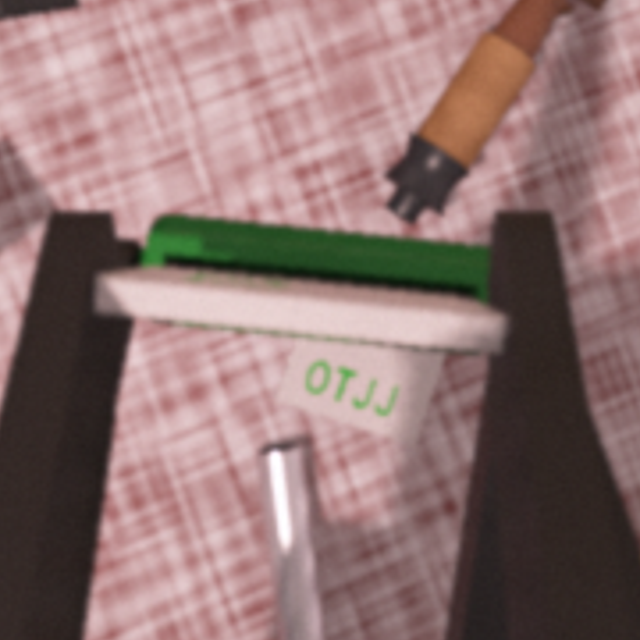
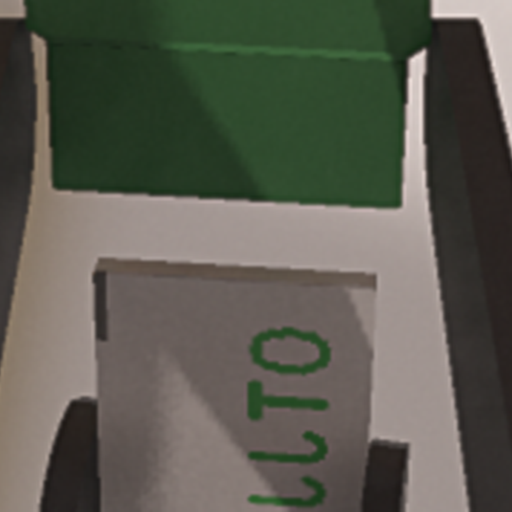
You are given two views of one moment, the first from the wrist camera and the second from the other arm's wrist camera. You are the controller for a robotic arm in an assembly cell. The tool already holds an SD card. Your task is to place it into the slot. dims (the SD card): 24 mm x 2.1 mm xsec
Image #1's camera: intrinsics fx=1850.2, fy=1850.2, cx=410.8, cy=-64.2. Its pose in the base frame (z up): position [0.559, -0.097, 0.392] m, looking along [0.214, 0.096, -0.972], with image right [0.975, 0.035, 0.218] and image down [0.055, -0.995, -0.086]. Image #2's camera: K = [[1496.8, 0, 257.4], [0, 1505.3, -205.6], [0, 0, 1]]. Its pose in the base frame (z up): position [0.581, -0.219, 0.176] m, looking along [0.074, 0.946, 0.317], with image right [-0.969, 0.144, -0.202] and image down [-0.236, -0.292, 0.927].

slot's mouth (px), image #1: (319, 290)
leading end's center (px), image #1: (310, 297)
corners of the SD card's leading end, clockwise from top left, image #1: (152, 266), (470, 299), (467, 327), (148, 295)
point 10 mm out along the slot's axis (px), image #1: (317, 295)
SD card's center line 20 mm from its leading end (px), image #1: (304, 307)
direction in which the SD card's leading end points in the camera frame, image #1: [-0.04, 0.16, 0.99]
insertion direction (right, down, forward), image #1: [-0.04, 0.15, 0.99]
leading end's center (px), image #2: (234, 271)
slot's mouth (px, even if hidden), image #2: (228, 179)
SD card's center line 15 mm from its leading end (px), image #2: (234, 411)
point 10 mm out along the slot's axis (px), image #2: (228, 279)
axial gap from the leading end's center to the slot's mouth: 9.0 mm
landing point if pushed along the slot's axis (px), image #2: (235, 181)
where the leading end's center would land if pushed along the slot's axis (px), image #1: (312, 292)

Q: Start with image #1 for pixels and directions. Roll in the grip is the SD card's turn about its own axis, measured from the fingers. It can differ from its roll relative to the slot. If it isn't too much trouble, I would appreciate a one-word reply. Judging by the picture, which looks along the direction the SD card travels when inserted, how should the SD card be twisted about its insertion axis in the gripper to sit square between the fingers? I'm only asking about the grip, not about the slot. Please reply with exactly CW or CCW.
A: CCW

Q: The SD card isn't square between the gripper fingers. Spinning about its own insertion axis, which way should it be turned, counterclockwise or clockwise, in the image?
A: counterclockwise

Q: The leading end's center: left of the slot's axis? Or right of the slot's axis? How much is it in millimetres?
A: 0.6 mm left

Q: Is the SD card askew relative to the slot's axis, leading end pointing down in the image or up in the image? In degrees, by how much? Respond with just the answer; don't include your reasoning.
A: 0 degrees

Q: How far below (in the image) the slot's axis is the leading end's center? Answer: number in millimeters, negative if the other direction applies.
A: +0.2
